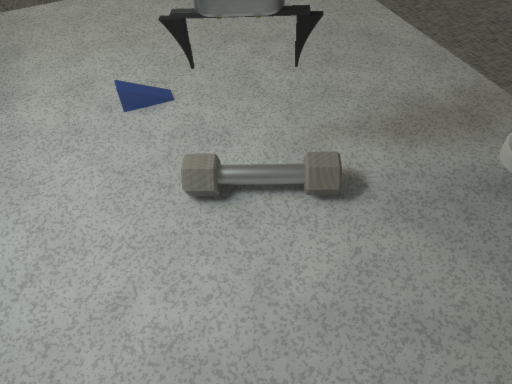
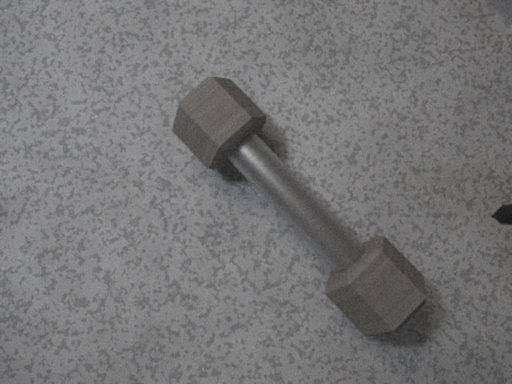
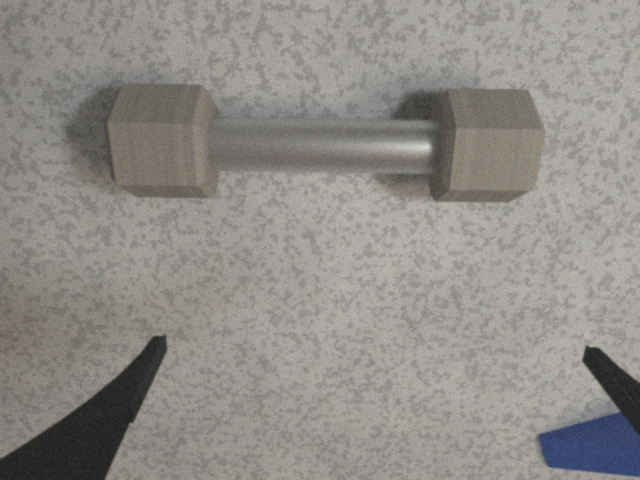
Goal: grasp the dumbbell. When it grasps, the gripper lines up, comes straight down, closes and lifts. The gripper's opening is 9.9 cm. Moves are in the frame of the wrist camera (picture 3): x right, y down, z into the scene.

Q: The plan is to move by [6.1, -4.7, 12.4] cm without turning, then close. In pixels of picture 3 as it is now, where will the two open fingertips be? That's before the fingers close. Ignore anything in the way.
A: [371, 192] and [579, 198]

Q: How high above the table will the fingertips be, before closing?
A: 1.8 cm

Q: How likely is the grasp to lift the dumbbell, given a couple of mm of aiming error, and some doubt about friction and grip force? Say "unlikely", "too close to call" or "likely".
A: too close to call

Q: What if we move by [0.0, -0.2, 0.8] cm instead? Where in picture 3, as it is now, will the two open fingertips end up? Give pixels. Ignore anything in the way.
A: [176, 327] and [568, 337]

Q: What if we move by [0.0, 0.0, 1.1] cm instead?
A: [179, 334] and [562, 343]

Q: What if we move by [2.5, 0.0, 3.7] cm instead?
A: [285, 318] and [605, 327]

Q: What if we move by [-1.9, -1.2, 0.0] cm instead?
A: [88, 289] and [505, 300]

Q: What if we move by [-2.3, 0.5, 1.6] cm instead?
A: [96, 349] and [466, 359]
